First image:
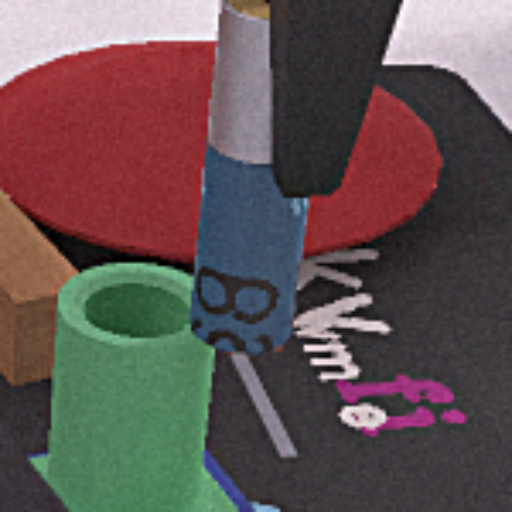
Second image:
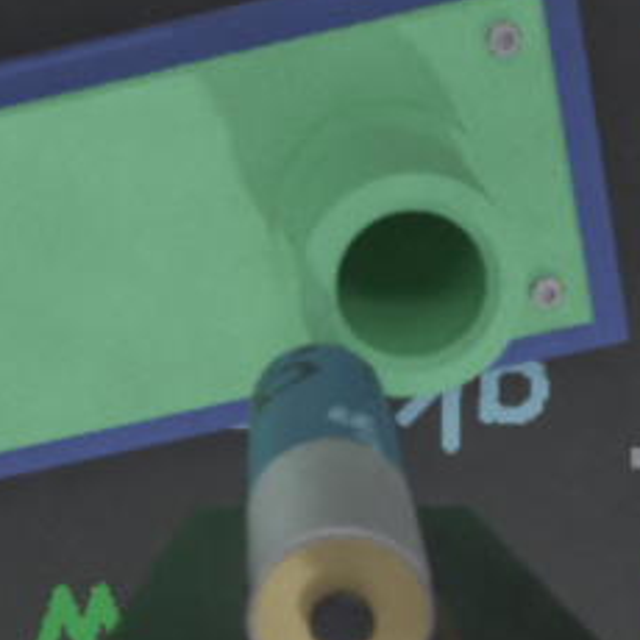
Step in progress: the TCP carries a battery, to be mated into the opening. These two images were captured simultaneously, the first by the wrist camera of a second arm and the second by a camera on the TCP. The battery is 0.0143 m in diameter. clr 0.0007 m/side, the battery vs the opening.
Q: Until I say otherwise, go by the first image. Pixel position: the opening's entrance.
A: (137, 303)
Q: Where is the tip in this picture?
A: (239, 327)
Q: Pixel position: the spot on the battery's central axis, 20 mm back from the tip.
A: (254, 204)
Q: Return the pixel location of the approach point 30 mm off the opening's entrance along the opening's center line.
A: (152, 118)
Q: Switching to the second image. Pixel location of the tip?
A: (318, 408)
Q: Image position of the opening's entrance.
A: (412, 288)
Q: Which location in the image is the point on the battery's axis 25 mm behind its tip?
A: (328, 496)
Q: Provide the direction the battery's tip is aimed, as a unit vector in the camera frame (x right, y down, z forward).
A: [0.00, -0.35, 0.94]
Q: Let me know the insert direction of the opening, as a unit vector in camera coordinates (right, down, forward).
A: [0.00, -0.35, 0.94]
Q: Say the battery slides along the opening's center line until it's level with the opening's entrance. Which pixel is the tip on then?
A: (318, 405)
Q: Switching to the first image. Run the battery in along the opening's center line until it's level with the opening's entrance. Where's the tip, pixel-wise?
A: (239, 333)
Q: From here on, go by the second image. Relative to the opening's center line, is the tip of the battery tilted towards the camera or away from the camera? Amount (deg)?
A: 0°
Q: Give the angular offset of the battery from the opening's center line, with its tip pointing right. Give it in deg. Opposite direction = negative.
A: 0
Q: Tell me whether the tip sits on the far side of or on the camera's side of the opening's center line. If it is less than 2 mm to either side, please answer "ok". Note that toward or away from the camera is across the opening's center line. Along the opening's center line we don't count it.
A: far side
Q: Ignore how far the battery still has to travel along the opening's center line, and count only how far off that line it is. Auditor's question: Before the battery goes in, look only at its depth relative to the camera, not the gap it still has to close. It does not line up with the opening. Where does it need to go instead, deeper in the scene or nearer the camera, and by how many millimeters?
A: Nearer the camera, 10.1 mm
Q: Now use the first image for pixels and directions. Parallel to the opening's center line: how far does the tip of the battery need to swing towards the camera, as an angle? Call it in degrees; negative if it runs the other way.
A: 0
